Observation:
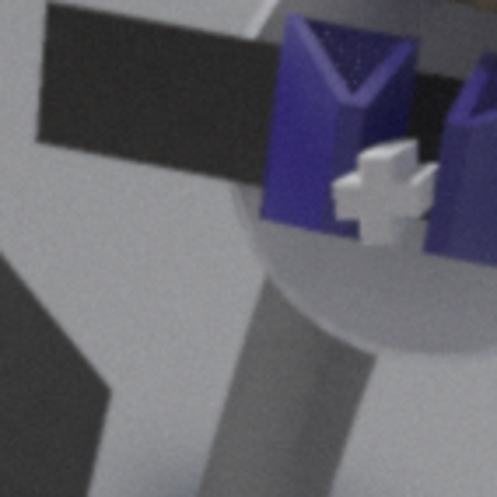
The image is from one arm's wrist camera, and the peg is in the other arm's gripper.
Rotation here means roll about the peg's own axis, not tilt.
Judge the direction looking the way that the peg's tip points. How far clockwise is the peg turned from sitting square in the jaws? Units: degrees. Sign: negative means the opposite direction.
12

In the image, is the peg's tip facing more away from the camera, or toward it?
toward

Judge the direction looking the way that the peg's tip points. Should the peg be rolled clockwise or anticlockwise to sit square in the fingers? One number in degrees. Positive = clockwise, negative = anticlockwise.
-12
